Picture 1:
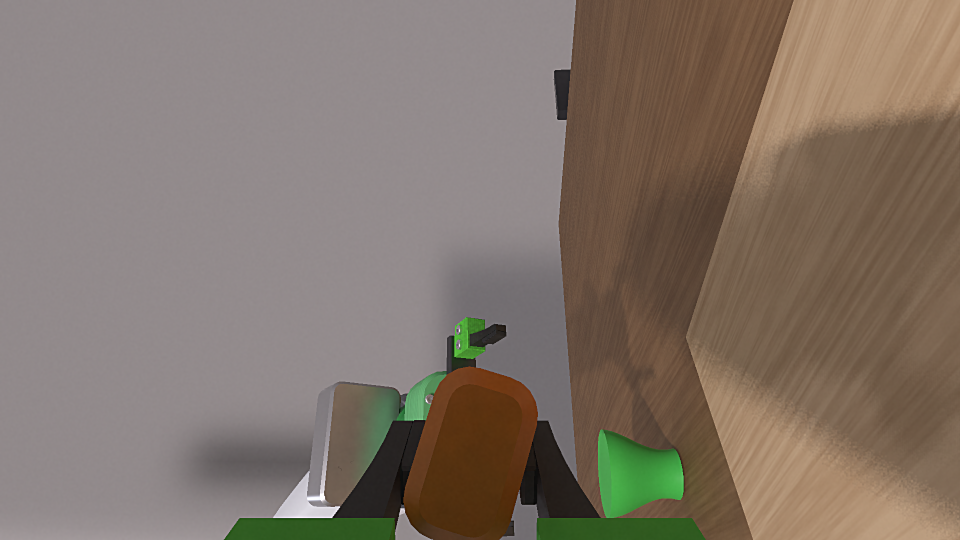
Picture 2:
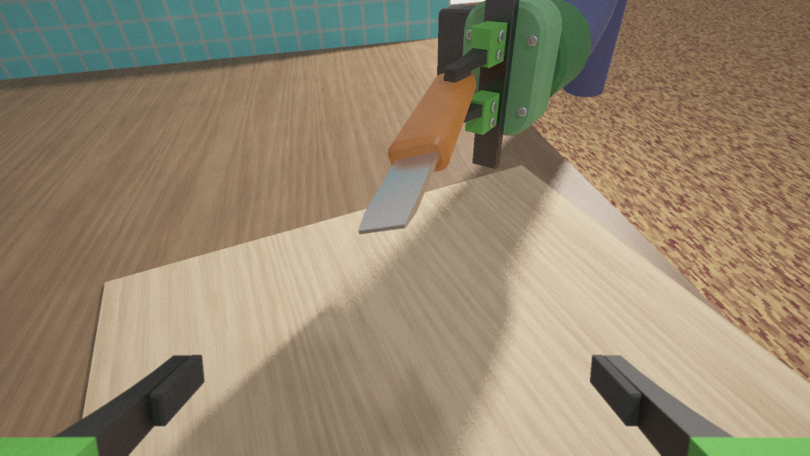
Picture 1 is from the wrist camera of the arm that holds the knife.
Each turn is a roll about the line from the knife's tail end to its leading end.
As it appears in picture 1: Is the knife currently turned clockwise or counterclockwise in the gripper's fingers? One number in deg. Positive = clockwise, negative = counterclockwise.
17
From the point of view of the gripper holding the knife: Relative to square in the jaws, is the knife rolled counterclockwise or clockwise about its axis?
clockwise
